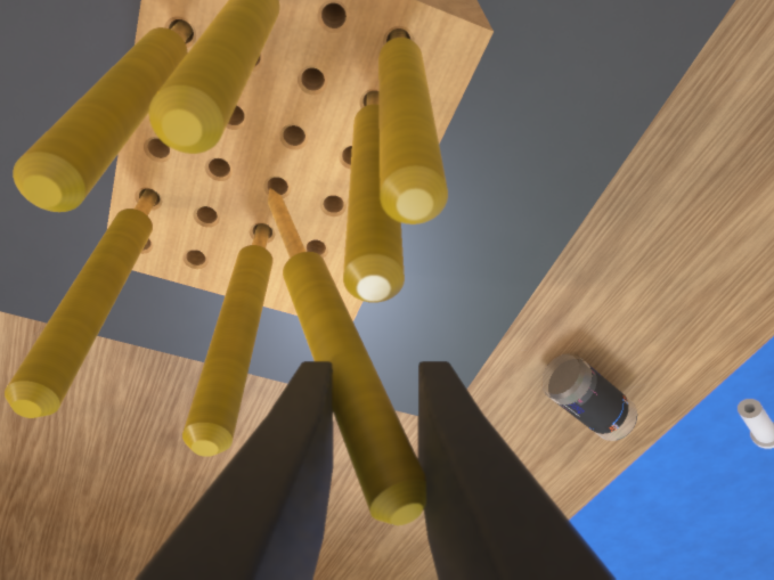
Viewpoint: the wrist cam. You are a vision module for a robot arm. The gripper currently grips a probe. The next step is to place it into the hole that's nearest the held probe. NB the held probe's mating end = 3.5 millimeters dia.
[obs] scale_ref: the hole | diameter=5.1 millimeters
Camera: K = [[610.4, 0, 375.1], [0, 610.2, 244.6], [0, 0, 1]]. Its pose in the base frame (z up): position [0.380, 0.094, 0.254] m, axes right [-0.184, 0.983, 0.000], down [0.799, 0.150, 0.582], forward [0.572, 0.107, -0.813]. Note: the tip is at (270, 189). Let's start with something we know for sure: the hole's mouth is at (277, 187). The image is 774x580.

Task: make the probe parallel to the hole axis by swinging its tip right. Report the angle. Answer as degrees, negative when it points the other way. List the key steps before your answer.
Tip at (270, 189)
50 mm back along its center line: (331, 333)
If it were straight, that would be at (228, 343)
The difference has a component of 96.9 px right
At about 6.03 px/mm, that's 96.9 / 6.03 = 16.1 mm
Its back end leans asin(16.1 / 50) = 19° that way, so its tip points left
Answer: 19
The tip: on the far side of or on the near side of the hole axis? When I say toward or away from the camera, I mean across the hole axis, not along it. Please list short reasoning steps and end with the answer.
Tip at (270, 189), hole at (277, 187)
Gap along the axis ≈ 4.6 mm
Pushed straight in, it lands at (273, 179)
Its miss has a component of 6.8 px to the near side
Scale that way ≈ 3.6 px/mm
Offset = 6.8 / 3.6 = 1.9 mm
Answer: near side
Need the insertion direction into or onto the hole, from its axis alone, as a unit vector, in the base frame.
[0.00, 0.00, -1.00]
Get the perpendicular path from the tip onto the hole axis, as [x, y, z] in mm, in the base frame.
[2.1, 1.1, 0.0]
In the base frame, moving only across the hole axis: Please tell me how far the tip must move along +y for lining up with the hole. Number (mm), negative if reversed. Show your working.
Move right ≈ 1.4 mm, along [0.13, 0.99, 0.00]
Move to the far side ≈ 1.9 mm, along [0.99, -0.13, 0.00]
y: 1.4 × 0.99 + 1.9 × -0.13 = 1.1 mm
Answer: 1.1
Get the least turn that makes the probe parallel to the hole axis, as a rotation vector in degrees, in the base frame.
[19, 3, 0]
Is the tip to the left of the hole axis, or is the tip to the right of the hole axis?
left
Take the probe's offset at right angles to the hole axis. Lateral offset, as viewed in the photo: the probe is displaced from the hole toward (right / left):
Left
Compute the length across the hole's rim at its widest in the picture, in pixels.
21
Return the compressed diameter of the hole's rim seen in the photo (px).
18
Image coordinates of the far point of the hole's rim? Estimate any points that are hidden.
(274, 196)
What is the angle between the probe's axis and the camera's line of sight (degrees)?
32
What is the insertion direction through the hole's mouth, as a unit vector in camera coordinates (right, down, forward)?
[0.00, -0.58, 0.81]
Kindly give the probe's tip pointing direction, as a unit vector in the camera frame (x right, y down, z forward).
[-0.33, -0.56, 0.76]
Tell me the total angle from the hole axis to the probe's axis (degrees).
20
